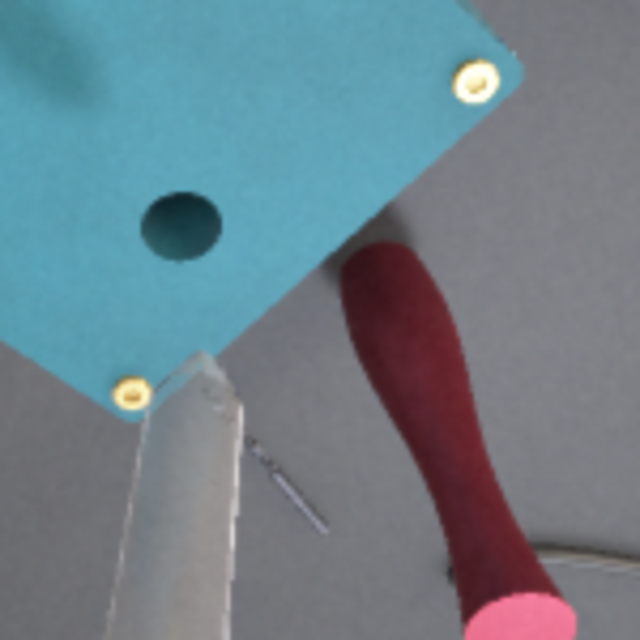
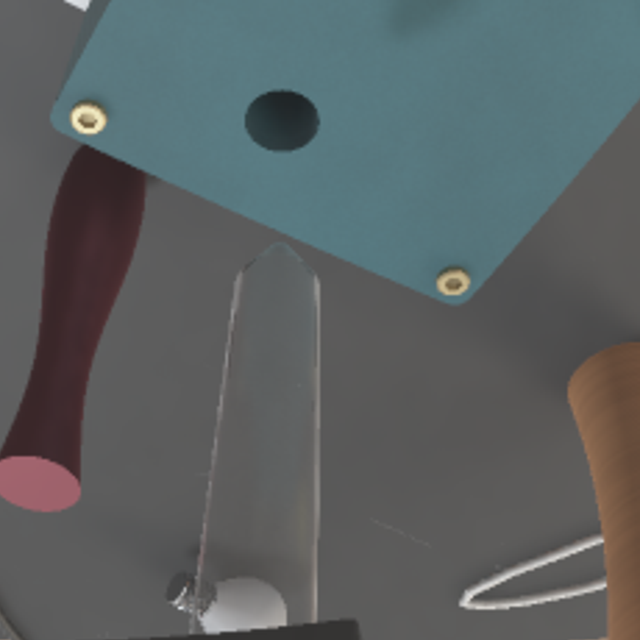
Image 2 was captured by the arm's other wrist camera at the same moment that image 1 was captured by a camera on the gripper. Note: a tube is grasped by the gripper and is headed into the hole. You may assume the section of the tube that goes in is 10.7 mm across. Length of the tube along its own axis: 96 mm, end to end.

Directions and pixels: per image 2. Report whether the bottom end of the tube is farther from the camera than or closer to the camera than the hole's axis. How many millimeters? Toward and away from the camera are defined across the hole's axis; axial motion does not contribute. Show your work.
Image 2: leading end at x=280, y=251, hole at x=282, y=121
Image 1: leading end at x=200, y=359, hole at x=181, y=227
Let g be the gap along the axis, d the offset away from image 2's camera, and s the offset to the right in image 2
s ≈ 0.2 mm
In image 2 it looks 17.2 mm out along the axis: 0.56 g + 0.83 d = 17.2
In image 1 it looks 0.1 mm across the axis (right is positive): 0.93 d + 0.36 s = 0.1
Solving: g = 30.7 mm, d = 0.0 mm
Final answer: 0.0 mm
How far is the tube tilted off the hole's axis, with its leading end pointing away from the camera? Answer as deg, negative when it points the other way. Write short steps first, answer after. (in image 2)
If it were straight, the tube would be seen about 41° from end-on
It's seen about 31° from end-on
Its back end leans 41 - 31 = 10° closer to the camera, so its leading end points farther from the camera
Final answer: +10
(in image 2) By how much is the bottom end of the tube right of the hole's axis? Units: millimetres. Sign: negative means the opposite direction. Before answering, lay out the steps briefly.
Leading end at x=280, y=251, hole at x=282, y=121
Gap along the axis ≈ 30.8 mm
Pushed straight in, it lands at x=283, y=121
Its miss has a component of 1.5 px right
Scale that way ≈ 6.46 px/mm
Offset = 1.5 / 6.46 = 0.2 mm
Final answer: +0.2
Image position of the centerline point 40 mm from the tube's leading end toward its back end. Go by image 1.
x=167, y=626
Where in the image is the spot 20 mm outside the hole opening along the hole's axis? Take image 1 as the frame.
x=193, y=308
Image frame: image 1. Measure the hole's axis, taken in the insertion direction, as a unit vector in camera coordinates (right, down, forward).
[0.00, -0.52, 0.86]
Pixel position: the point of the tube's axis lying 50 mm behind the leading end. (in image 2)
x=261, y=519
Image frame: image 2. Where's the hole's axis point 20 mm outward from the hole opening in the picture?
x=279, y=201
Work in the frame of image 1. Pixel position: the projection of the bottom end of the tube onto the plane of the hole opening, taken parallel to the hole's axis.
x=182, y=225
